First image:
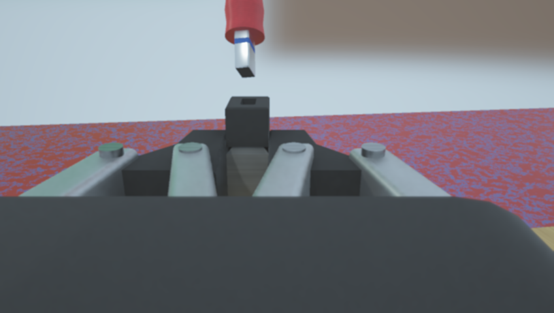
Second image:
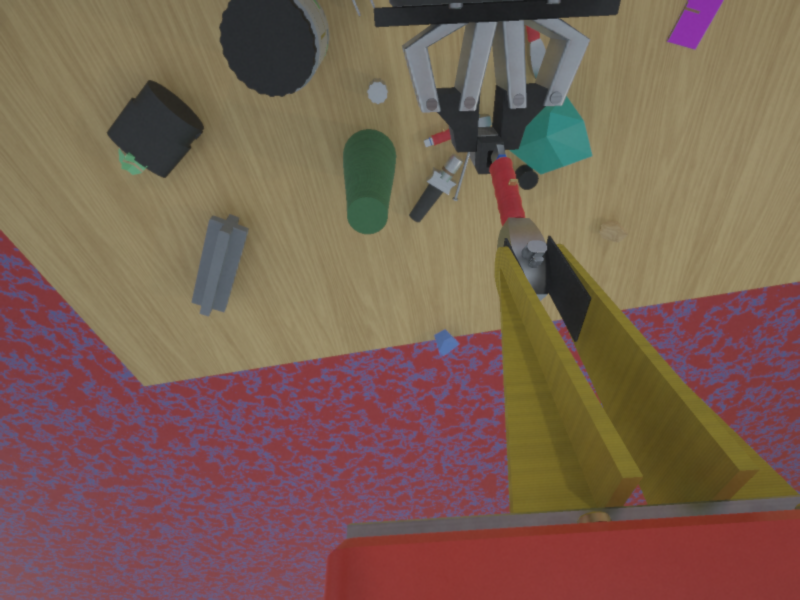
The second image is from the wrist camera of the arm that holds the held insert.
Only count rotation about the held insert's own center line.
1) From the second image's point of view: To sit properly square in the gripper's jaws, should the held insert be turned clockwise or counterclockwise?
Counterclockwise
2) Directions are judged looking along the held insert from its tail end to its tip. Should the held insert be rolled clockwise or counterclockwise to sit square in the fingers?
Counterclockwise
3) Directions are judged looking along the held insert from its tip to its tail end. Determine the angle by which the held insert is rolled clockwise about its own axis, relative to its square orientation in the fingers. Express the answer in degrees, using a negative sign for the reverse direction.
-9
